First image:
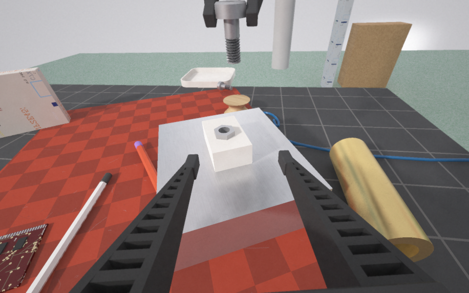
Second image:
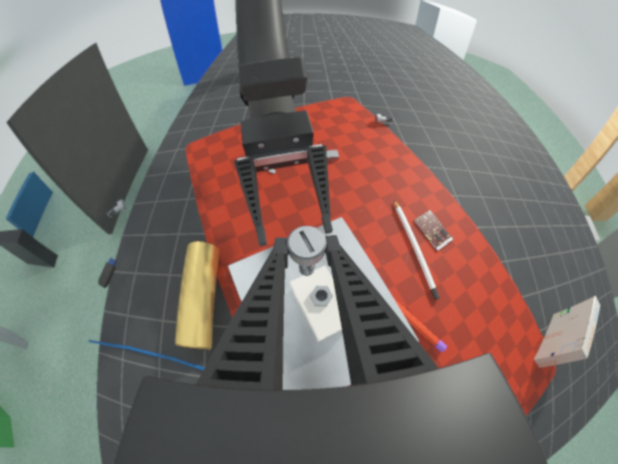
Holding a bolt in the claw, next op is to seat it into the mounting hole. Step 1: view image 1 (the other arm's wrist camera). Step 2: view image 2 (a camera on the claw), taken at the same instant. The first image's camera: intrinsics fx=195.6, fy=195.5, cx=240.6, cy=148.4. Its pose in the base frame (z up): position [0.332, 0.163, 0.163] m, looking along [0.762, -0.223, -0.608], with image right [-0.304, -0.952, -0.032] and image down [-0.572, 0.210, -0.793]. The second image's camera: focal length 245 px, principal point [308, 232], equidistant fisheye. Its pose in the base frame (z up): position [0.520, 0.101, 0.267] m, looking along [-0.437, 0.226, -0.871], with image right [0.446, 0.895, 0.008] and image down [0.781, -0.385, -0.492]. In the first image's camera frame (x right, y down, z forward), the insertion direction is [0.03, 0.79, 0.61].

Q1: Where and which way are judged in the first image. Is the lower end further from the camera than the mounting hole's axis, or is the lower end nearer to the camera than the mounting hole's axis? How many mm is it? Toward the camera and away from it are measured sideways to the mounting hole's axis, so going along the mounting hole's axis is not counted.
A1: Nearer, 4.1 mm
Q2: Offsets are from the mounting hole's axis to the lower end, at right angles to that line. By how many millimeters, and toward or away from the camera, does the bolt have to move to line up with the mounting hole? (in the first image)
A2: 4.1 mm away from the camera.
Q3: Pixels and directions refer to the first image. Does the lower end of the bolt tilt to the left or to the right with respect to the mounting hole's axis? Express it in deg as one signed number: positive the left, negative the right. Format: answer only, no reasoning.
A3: 0
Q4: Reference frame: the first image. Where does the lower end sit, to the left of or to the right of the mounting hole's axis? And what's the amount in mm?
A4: Right, 11.5 mm
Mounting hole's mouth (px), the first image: [224, 130]
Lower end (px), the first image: [233, 62]
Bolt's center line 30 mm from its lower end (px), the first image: [230, 9]
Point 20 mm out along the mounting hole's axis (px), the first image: [222, 109]
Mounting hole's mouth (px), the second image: [321, 295]
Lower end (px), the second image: [306, 269]
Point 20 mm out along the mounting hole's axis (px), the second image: [323, 288]
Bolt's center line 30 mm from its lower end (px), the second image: [306, 245]
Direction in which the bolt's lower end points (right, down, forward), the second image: [-0.01, 0.53, 0.85]
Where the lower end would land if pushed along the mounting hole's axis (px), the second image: [306, 293]
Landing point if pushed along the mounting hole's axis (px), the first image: [237, 131]
